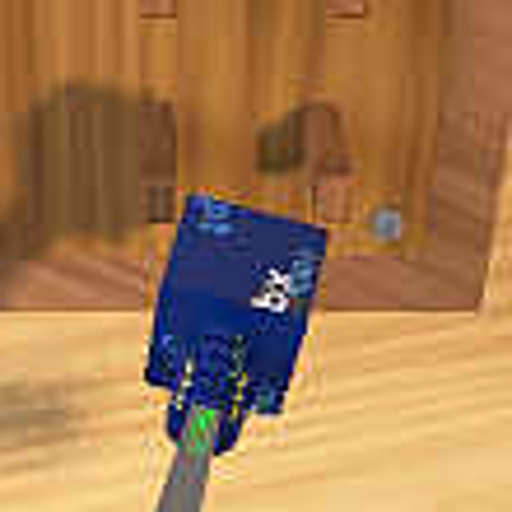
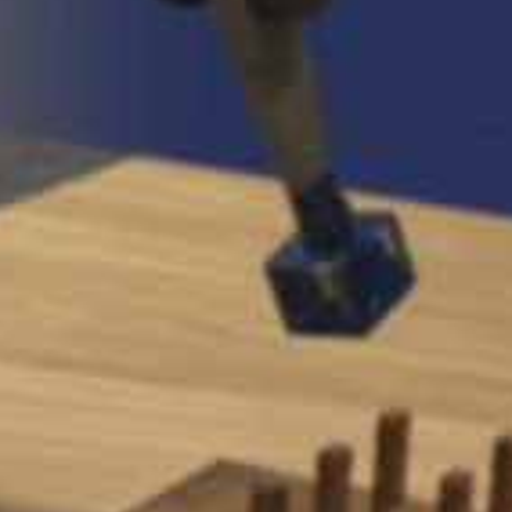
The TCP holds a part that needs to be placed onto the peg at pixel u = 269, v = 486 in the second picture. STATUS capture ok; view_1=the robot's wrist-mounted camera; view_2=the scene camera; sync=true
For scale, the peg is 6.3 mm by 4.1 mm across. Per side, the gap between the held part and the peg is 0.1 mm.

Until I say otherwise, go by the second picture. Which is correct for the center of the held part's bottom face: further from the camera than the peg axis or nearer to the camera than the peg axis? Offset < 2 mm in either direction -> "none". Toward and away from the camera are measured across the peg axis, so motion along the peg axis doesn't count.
Further
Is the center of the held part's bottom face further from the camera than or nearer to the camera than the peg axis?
Further
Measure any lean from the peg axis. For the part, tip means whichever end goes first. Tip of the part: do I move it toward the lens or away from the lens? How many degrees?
Toward the lens, 14°
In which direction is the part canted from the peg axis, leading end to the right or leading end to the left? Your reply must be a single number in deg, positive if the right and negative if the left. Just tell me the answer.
20
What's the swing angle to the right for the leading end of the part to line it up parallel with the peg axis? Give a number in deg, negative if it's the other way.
-20
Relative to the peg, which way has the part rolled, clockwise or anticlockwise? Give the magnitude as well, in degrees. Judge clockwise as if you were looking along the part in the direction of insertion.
8° clockwise
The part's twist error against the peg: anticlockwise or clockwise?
The twist error is clockwise.
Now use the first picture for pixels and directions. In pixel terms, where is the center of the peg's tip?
(158, 203)
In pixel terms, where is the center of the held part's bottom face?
(246, 264)
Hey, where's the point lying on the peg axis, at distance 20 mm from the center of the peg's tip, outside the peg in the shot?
(159, 285)
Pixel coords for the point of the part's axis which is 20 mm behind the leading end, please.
(205, 414)
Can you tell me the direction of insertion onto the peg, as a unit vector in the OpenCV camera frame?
[0.00, -0.67, 0.74]
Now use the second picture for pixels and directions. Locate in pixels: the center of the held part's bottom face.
(353, 309)
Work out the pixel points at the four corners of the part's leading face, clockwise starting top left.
(339, 278), (421, 281), (367, 341), (284, 337)
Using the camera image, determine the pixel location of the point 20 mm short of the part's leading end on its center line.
(313, 191)
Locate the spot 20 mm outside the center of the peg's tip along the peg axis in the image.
(276, 360)
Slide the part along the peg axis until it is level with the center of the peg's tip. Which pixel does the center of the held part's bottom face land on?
(341, 485)
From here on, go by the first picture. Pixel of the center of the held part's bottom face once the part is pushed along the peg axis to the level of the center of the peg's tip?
(234, 147)
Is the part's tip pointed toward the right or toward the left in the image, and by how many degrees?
Toward the right, 15°
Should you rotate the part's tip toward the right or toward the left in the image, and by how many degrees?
Toward the left, 15°
